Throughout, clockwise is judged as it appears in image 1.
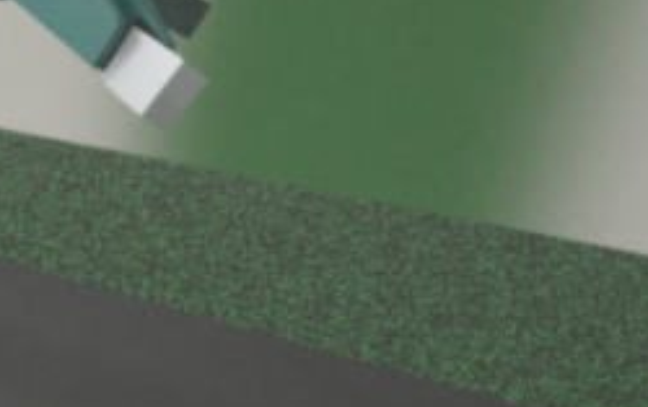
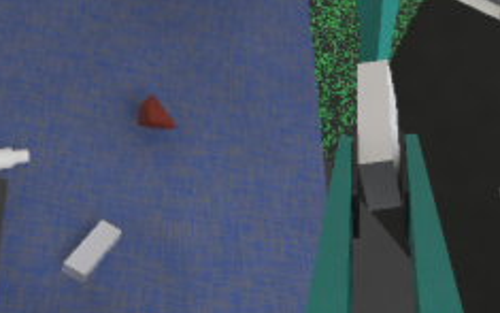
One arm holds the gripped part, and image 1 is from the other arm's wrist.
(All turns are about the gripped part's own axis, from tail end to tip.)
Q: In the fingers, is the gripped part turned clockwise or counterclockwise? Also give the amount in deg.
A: Clockwise, 8°
